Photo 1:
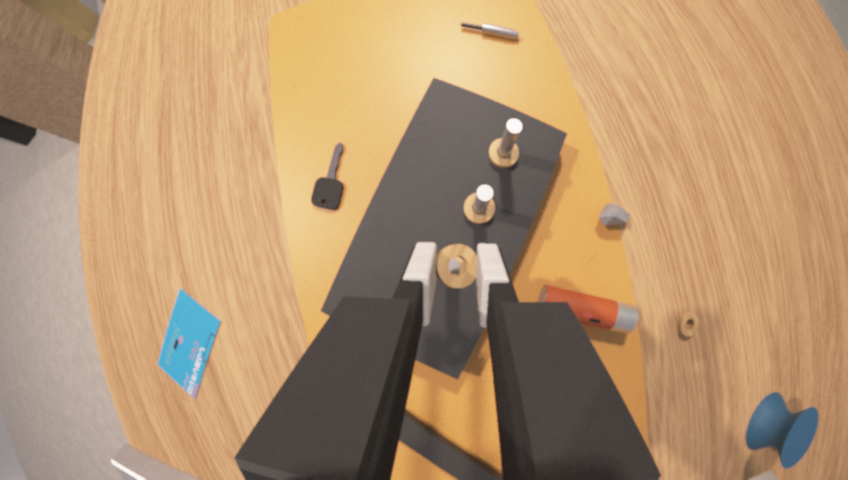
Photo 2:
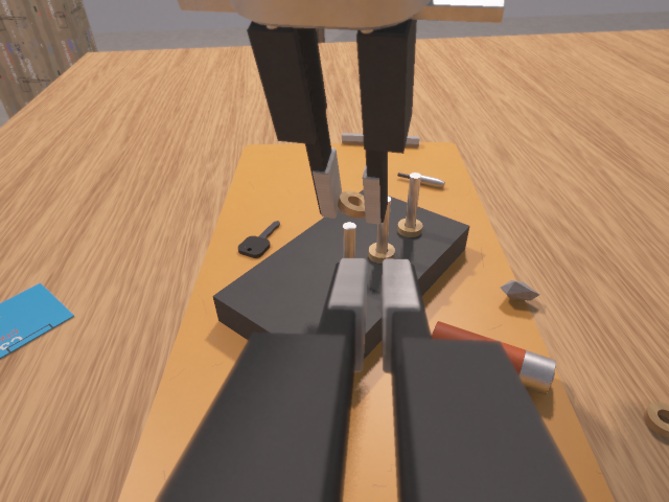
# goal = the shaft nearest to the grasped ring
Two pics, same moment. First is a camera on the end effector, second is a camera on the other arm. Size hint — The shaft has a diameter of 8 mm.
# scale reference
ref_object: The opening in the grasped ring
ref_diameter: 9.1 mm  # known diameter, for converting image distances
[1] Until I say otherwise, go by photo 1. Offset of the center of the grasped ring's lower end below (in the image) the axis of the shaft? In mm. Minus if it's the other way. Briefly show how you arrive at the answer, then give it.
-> Leading end at [454, 266], shaft at [451, 266]
Gap along the axis ≈ 13.3 mm
Pushed straight on, it lands at [454, 266]
Its miss has a component of 0.3 px down in the image
Scale that way ≈ 2.09 px/mm
Offset = 0.3 / 2.09 = 0.1 mm
Final answer: 0.1

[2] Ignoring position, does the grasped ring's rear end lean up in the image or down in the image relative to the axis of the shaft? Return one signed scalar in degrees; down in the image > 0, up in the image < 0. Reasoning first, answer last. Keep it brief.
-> Leading end at [454, 266]
10 mm back along its center line: [462, 265]
If it were straight, that would be at [454, 266]
The difference has a component of 0.2 px up in the image
At about 2.42 px/mm, that's 0.2 / 2.42 = 0.1 mm
Its rear end leans asin(0.1 / 10) = 1° that way, so its leading end points down in the image
Final answer: -1

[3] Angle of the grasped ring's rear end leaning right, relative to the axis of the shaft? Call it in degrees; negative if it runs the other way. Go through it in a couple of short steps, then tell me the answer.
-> Leading end at [454, 266]
10 mm back along its center line: [462, 265]
If it were straight, that would be at [454, 266]
The difference has a component of 7.6 px right
At about 2.41 px/mm, that's 7.6 / 2.41 = 3.2 mm
Its rear end leans asin(3.2 / 10) = 19° that way, so its leading end points left
Final answer: 19

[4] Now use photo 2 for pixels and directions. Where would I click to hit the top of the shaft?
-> [349, 226]

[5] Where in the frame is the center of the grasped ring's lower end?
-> [352, 208]

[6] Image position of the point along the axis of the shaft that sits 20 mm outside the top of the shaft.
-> [349, 197]

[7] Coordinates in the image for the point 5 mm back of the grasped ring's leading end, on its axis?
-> [354, 201]

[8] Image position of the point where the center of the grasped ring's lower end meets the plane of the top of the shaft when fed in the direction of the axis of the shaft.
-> [352, 226]

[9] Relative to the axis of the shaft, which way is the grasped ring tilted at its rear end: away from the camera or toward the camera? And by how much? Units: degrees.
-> 3 degrees toward

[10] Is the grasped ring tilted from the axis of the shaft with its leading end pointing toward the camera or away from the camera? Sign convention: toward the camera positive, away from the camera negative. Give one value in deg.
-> -3
